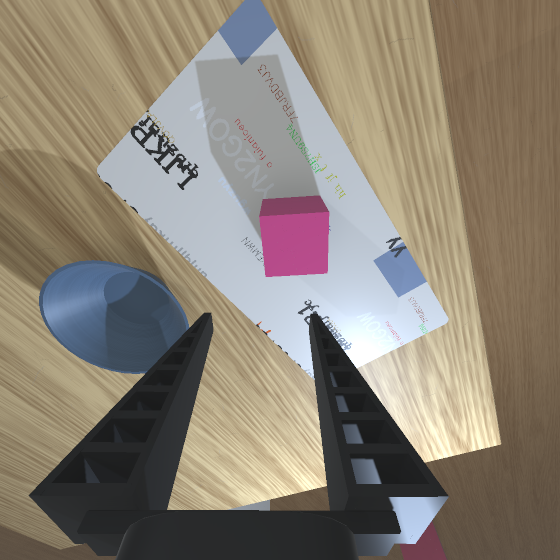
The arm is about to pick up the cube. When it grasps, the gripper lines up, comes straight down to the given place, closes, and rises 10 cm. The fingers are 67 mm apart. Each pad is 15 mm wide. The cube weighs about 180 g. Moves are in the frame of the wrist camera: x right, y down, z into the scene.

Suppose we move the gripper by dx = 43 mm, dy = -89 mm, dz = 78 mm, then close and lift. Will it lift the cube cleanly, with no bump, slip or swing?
No.

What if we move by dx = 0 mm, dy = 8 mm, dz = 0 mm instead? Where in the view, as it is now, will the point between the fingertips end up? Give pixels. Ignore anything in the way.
[261, 333]

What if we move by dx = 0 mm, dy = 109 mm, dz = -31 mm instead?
[257, 517]
